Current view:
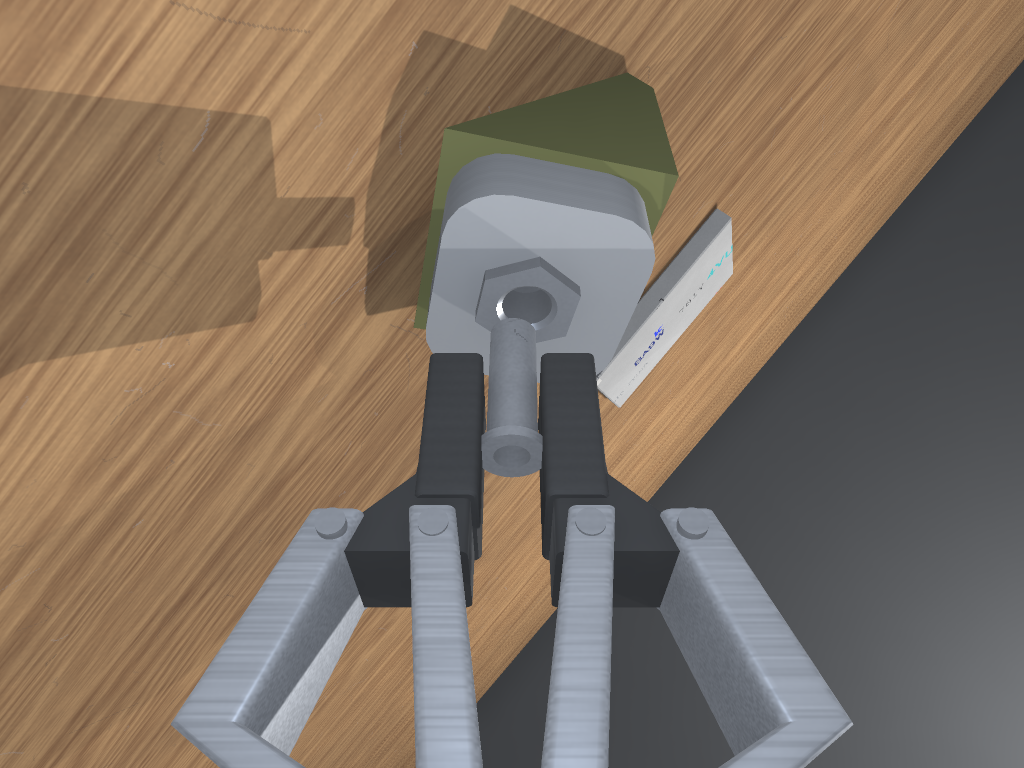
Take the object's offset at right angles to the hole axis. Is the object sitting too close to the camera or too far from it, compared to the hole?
Too far
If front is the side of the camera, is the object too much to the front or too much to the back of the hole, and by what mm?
Too much to the back, 3 mm.
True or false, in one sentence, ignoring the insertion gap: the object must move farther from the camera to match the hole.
False, it must not move farther from the camera.
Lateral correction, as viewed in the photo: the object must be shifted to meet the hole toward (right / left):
Right
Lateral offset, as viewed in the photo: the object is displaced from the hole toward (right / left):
Left
